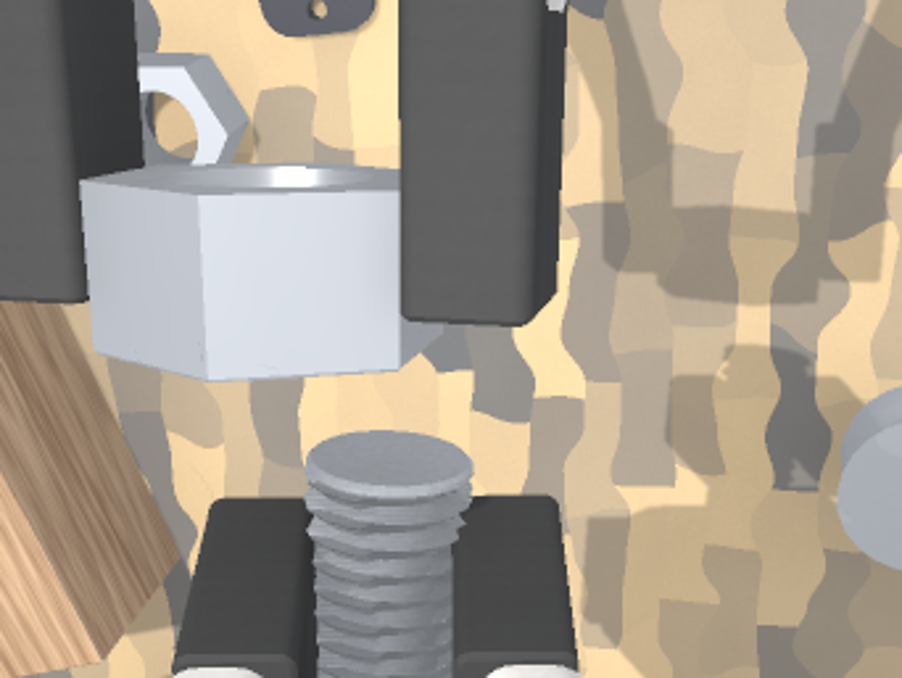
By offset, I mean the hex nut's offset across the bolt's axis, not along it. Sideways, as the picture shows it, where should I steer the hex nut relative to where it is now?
Further right

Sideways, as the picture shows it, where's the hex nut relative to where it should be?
Too far left

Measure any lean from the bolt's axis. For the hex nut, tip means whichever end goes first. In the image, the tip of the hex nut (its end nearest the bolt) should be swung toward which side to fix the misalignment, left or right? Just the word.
left

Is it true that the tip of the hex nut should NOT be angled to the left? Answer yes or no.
no

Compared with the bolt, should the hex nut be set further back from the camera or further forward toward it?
Further back

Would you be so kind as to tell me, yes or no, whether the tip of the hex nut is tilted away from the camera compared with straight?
No
